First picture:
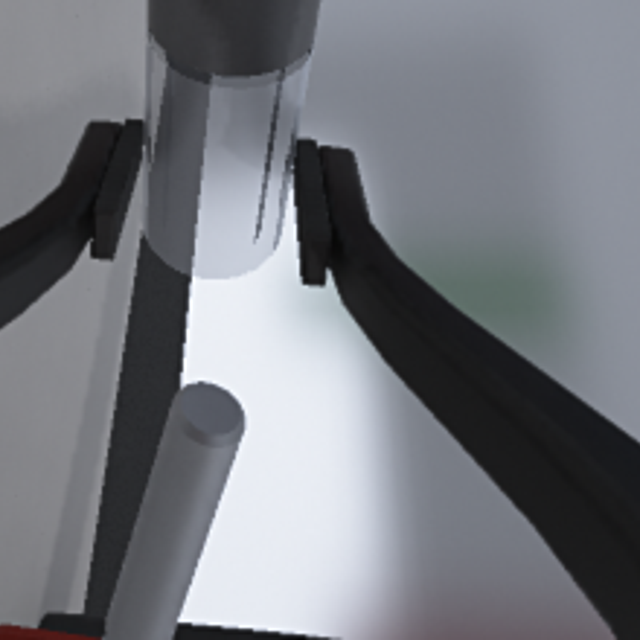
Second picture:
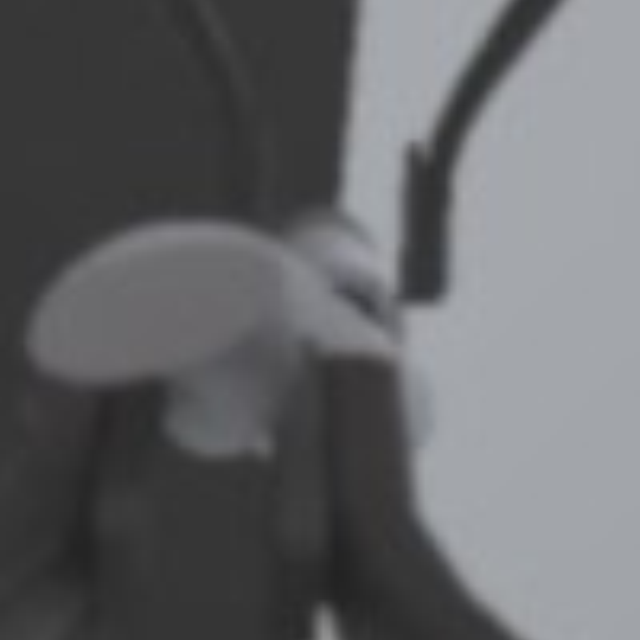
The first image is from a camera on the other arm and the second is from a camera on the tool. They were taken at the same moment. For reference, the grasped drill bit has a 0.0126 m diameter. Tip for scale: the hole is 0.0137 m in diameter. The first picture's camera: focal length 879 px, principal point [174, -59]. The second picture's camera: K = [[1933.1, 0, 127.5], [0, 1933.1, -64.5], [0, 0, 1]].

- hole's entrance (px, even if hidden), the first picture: [211, 217]
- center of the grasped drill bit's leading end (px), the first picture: [211, 407]
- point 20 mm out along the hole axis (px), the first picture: [203, 304]
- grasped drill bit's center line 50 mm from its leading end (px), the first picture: [146, 605]
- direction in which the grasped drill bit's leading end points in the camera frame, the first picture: [0.22, -0.91, -0.34]
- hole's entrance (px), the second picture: [334, 334]
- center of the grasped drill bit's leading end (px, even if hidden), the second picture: [379, 409]
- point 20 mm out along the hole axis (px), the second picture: [341, 367]
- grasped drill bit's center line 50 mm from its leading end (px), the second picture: [332, 388]
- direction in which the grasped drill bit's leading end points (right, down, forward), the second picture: [0.20, 0.27, 0.94]
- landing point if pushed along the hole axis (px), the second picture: [357, 326]
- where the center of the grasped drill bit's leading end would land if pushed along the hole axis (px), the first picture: [232, 228]

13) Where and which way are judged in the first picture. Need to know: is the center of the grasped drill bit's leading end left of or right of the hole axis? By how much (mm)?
right, 2.9 mm

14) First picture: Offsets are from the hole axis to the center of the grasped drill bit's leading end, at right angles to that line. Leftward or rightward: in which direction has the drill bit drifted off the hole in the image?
Rightward

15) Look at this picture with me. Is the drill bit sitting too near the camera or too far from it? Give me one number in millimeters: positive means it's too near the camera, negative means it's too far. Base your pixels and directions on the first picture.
+1.3 mm

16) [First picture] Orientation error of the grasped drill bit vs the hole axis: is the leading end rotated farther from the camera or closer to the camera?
farther

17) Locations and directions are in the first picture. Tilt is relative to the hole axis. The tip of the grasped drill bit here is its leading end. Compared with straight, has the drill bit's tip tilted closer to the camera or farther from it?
Farther from the camera.

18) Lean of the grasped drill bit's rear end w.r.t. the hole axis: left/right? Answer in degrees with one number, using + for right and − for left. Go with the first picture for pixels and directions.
-9

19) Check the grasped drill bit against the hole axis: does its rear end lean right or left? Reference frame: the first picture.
left
